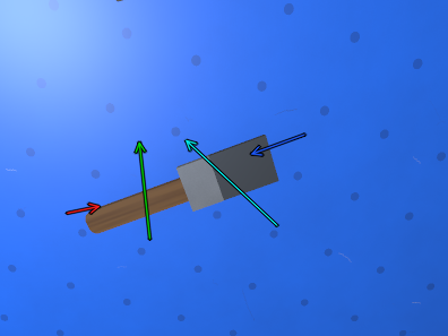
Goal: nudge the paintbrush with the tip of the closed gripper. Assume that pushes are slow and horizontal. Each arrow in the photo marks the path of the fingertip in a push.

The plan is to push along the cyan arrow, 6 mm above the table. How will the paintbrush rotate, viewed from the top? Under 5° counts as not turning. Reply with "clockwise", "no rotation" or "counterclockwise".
counterclockwise
